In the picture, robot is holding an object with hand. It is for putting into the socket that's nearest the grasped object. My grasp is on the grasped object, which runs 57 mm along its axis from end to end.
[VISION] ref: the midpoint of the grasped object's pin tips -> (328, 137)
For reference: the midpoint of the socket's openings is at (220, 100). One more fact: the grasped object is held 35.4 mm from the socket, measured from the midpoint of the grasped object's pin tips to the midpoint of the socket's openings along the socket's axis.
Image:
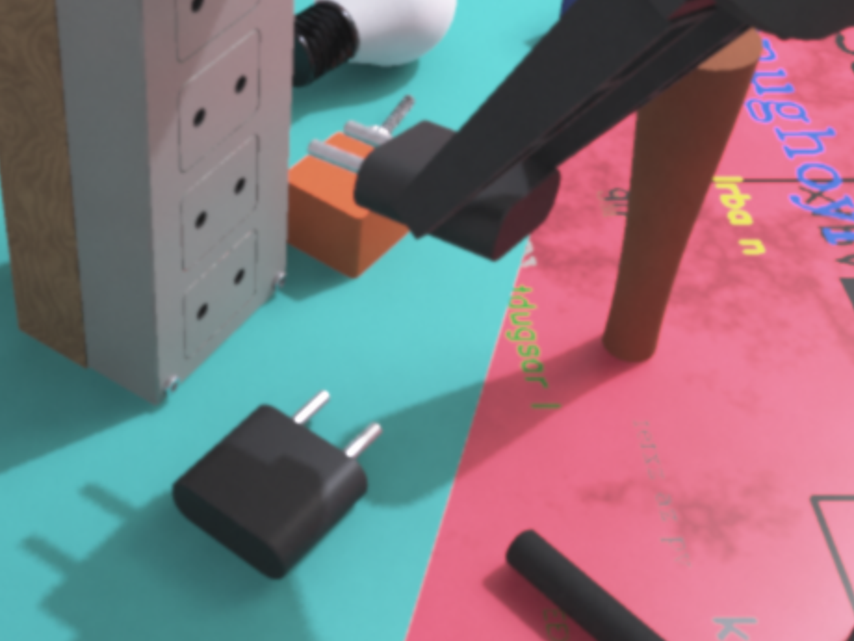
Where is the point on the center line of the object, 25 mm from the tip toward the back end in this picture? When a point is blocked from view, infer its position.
(413, 169)
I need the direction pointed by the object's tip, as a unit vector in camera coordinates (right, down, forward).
[-0.82, -0.34, 0.47]
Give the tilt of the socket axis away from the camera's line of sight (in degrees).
61.2 degrees
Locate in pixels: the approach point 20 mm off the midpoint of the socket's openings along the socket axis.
(279, 127)
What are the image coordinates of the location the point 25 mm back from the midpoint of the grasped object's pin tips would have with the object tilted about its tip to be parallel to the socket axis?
(411, 173)
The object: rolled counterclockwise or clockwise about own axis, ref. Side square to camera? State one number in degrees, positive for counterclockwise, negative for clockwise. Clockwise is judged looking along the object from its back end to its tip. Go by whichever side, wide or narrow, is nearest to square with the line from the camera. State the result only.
25.2
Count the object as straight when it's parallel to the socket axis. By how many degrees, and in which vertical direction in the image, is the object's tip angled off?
2.3° down
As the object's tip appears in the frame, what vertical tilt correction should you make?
Tip tilted up
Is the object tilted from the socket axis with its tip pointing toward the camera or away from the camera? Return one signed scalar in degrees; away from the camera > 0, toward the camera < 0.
-1.1
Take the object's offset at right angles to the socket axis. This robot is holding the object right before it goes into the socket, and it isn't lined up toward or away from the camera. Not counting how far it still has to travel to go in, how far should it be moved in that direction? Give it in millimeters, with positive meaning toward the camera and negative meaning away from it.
-2.4 mm
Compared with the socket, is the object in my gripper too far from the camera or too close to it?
It's too close to the camera.
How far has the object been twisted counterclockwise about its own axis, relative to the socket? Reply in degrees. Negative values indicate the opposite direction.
-16.4
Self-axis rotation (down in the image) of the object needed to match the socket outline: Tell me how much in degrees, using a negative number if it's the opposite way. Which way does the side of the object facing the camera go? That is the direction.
16.4
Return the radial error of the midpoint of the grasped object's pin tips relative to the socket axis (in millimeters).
3.8 mm
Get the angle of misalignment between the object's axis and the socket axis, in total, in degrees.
2.5 degrees
